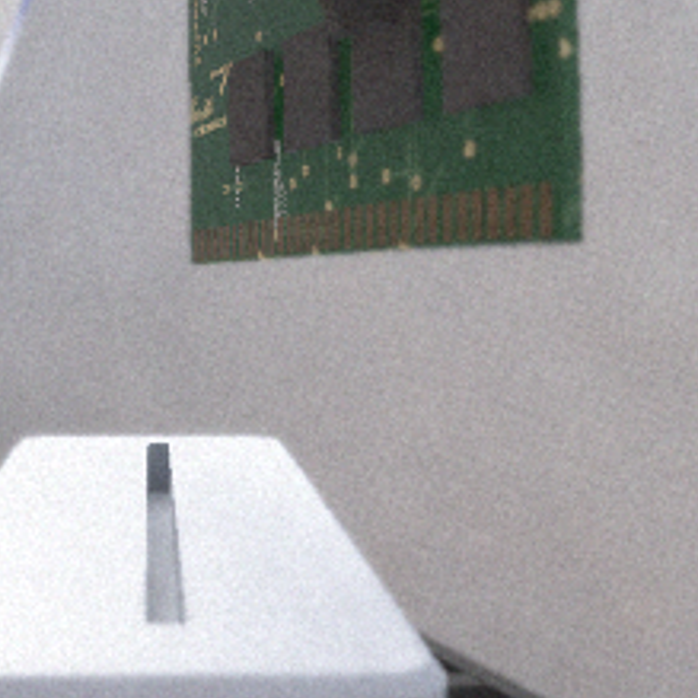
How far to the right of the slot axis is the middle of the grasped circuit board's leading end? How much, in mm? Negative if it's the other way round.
15

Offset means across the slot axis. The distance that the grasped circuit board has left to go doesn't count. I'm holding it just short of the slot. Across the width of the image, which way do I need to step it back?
To the left.

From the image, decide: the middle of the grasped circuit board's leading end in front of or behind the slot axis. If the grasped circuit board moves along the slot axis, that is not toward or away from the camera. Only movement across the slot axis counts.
Behind

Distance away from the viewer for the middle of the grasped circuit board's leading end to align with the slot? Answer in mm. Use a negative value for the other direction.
-5

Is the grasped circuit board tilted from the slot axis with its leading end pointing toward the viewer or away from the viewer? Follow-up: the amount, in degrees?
Toward, 1.6 deg

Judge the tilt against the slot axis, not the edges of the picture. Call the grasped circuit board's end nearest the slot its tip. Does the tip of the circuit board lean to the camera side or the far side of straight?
It leans to the camera side, by 1.6°.

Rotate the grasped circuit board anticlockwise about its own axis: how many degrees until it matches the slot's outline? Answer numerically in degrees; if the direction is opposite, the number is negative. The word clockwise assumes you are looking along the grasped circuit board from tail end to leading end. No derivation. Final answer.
-17.9

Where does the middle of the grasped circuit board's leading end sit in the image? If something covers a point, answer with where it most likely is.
x=330, y=255

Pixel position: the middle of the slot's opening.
x=160, y=502

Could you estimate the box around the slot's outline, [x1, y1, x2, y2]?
[145, 443, 187, 621]

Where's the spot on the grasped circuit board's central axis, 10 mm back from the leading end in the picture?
x=329, y=146

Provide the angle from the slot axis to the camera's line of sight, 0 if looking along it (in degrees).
78.2 deg

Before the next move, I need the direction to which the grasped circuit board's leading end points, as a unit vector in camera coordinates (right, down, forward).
[0.01, 0.98, 0.21]

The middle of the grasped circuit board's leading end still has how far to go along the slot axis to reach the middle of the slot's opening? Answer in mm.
22 mm

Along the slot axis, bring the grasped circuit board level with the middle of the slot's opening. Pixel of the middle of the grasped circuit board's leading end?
x=324, y=495
